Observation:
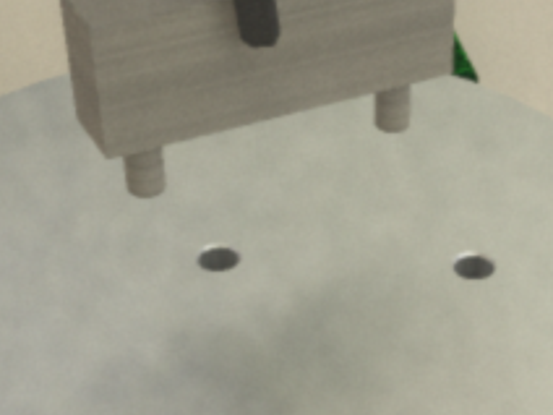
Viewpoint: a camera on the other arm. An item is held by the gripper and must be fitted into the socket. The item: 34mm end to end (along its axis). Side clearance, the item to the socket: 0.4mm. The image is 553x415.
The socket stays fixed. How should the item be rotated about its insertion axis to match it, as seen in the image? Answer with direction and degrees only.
clockwise 31 degrees
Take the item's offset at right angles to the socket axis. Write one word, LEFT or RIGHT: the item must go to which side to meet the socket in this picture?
RIGHT
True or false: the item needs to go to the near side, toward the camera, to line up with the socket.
True
